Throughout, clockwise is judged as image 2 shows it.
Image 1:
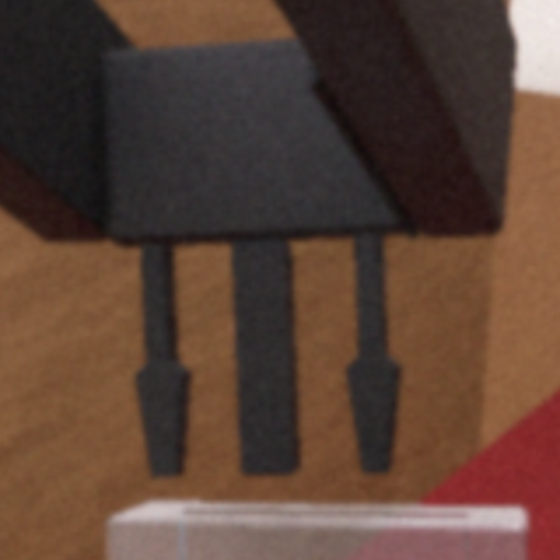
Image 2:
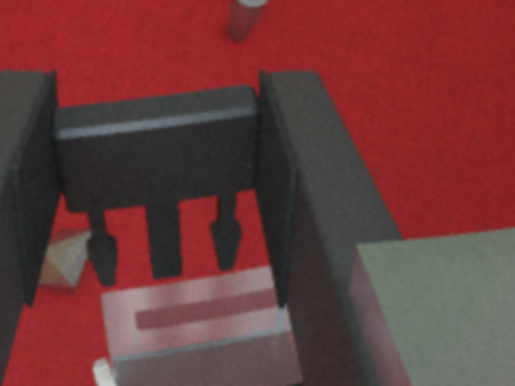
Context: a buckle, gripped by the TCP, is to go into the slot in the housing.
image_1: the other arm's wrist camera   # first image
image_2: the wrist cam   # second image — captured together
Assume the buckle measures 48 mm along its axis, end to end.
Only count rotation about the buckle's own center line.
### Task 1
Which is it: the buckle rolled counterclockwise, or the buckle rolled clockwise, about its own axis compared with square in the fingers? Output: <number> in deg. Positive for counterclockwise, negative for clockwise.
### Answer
8
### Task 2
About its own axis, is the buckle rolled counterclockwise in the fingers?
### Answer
Yes
